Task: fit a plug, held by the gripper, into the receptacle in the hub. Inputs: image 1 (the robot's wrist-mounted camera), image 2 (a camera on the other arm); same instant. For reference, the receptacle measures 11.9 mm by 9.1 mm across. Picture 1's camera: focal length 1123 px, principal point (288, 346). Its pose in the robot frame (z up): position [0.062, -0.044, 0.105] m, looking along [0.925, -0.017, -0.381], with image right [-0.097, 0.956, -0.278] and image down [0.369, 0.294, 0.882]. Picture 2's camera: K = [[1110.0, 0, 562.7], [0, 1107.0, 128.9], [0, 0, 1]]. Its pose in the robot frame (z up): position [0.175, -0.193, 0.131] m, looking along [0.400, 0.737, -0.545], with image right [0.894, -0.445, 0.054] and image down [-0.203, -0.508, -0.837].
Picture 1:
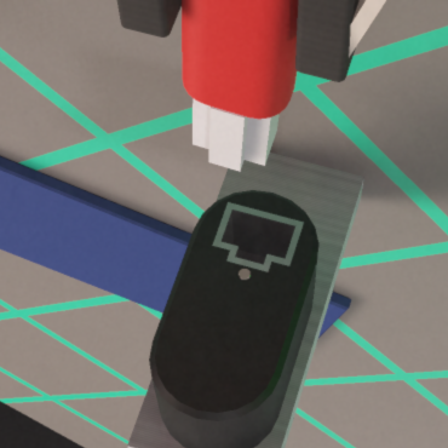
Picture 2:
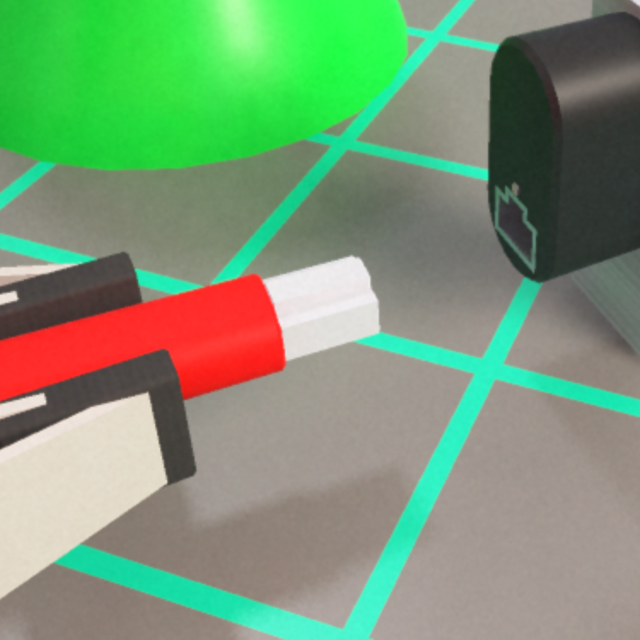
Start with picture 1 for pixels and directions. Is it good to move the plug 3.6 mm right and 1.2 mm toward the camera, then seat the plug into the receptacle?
Not yet. Tilt the plug's tail end 3 deg left, pivoting on its tip. Then make that move, and slide it straight in.
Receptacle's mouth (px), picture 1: (258, 233)
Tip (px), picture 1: (234, 138)
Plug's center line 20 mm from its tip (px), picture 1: (240, 59)
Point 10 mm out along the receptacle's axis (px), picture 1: (258, 205)
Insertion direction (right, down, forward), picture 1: [-0.02, 0.39, 0.92]
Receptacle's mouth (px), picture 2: (515, 228)
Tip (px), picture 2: (366, 293)
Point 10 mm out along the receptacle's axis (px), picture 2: (462, 245)
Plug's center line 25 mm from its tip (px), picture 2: (204, 339)
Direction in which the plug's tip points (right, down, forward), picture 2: [0.89, -0.21, 0.41]
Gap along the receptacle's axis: 28.6 mm
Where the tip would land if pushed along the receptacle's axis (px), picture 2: (526, 241)
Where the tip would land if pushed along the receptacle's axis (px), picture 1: (238, 228)
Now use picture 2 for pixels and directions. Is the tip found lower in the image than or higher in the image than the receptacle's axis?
Lower
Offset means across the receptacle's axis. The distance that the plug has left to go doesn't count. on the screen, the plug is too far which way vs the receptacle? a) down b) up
a
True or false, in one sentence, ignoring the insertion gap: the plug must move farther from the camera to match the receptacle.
True, it must move farther from the camera.
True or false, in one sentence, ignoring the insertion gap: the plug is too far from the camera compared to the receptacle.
False, it is not too far from the camera.
